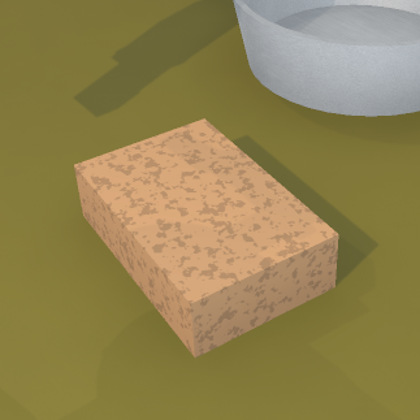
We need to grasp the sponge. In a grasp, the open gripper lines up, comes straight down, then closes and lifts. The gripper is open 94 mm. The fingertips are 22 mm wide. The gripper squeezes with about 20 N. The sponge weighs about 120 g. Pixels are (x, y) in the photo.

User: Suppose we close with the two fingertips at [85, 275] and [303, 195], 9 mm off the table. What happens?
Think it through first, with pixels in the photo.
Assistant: Way in: clear.
The fingers overlap it by 17 mm from their tips.
Width at the pads: 61 mm
Once gripped, the pads press on it head-on.
Weight: about 120 g
Center of mass: [200, 224], 1 mm horizontally from the middle of where it's gripped
The pads can hold that.
Answer: It's held firmly, and lifts cleanly.
